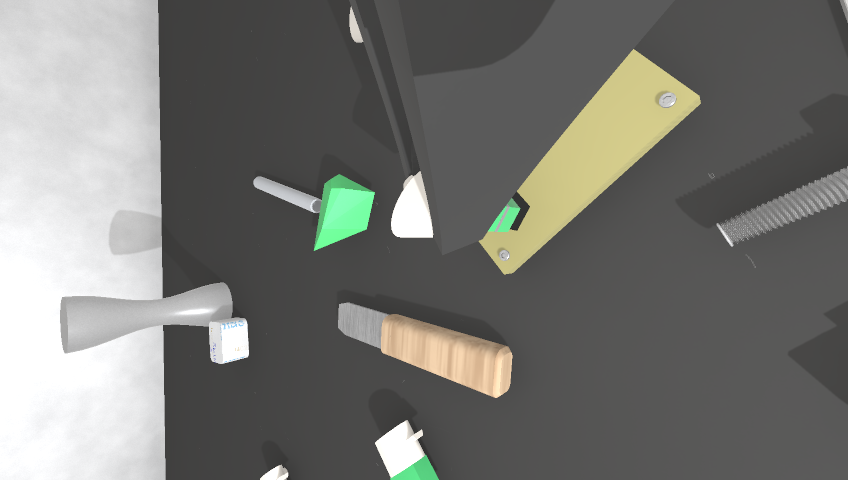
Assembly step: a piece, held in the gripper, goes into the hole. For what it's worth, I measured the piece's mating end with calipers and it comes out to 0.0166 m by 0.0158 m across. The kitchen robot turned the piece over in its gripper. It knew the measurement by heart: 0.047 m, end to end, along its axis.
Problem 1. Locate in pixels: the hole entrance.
(508, 210)

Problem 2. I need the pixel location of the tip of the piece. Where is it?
(501, 211)

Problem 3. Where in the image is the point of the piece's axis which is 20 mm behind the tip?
(470, 208)

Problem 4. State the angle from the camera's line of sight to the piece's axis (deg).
32

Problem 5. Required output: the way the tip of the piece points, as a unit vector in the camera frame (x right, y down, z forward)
[0.69, -0.01, 0.73]

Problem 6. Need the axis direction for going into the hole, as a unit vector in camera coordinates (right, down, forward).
[0.63, -0.02, 0.77]

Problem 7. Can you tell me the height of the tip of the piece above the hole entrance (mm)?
4.8

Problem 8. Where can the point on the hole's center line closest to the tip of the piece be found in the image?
(502, 209)

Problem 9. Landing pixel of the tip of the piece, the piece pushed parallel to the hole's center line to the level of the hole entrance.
(507, 212)

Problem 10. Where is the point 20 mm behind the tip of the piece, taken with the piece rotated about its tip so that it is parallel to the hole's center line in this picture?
(473, 208)

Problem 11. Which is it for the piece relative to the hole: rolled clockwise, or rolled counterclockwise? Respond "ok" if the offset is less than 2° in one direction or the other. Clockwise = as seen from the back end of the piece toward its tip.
ok

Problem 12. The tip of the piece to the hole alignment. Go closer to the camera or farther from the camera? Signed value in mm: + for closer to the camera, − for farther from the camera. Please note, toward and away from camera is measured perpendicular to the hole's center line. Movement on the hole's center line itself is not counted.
0.5

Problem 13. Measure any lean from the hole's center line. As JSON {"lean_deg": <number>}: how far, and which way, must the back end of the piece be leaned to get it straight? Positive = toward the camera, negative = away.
{"lean_deg": 4}

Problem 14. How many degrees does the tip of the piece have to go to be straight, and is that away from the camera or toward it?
4°, away from the camera
